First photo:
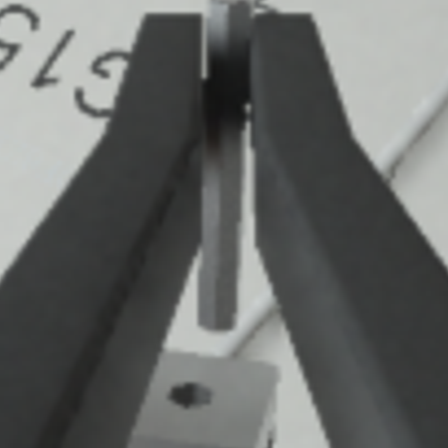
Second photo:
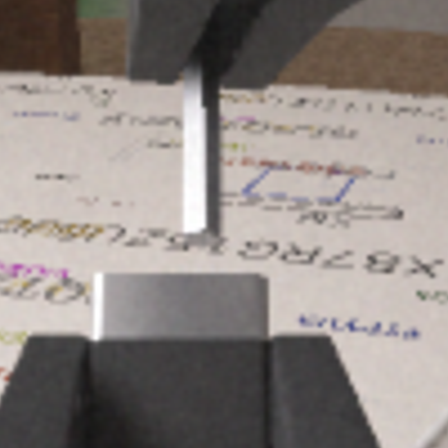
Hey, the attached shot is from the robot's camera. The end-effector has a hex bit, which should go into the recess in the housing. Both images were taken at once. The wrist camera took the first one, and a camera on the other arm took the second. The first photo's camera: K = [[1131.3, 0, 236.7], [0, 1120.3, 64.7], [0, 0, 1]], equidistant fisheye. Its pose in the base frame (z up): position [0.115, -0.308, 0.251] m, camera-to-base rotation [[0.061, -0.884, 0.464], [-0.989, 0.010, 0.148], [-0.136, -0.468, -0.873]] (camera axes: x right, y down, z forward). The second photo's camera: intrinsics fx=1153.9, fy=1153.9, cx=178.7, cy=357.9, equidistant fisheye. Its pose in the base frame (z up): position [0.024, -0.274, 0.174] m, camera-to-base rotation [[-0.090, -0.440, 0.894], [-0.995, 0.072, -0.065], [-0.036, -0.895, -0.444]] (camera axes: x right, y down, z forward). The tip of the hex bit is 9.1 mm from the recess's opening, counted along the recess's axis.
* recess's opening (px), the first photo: (190, 394)
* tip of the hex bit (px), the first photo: (217, 324)
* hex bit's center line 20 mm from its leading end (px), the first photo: (224, 163)
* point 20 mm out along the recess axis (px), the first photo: (195, 243)
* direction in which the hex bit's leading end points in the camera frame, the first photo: [-0.04, 0.96, 0.28]
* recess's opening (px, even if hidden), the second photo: (179, 309)
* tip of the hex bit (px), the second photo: (202, 240)
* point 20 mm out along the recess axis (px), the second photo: (180, 150)
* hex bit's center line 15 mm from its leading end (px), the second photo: (201, 128)
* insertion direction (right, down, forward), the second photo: [0.00, 0.94, -0.34]
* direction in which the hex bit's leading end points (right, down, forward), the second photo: [0.00, 0.94, -0.34]
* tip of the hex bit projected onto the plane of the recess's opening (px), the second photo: (202, 314)
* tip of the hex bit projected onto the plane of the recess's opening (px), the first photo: (215, 390)

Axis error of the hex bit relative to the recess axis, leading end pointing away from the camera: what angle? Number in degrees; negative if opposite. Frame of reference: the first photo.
0.0

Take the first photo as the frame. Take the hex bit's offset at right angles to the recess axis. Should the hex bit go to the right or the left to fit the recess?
It should go to the left.

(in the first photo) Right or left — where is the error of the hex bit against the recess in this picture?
Right

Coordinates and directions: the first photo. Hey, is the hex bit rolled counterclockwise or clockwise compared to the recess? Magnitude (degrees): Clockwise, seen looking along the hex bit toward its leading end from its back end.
Hard to tell from this view: probably between 29.0° clockwise and 15.0° counterclockwise. I'd look again from closer, or from another side.

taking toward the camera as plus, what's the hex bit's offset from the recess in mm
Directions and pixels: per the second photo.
-2 mm

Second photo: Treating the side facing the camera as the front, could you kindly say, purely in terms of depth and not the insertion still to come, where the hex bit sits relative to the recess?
Behind it

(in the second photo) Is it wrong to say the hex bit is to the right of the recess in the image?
No

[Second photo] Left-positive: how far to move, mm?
3 mm

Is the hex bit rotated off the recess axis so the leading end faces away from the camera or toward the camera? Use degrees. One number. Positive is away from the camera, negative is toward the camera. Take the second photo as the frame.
0.0
